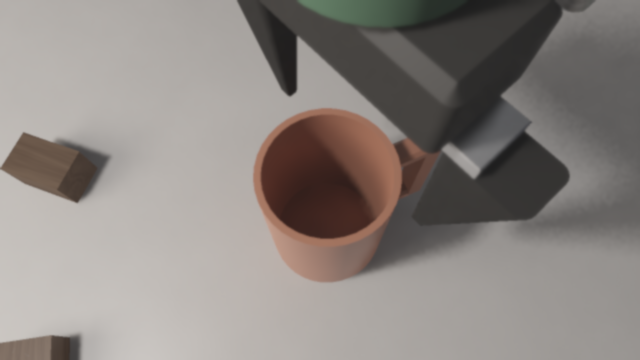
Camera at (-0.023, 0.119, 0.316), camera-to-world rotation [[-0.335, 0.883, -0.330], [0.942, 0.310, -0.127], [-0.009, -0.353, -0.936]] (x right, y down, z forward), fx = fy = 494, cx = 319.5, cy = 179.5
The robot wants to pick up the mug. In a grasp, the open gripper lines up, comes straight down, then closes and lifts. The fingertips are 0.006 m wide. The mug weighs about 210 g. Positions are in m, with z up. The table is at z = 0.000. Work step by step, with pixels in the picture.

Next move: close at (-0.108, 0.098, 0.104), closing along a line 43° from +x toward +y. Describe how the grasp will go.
Open fingertips: (307, 95) and (381, 245)
Their height above the table: 0.104 m
Way in: clear.
Between the pads: nothing. They close 0.003 m short of it.
Answer: The fingers miss it, and close on air.
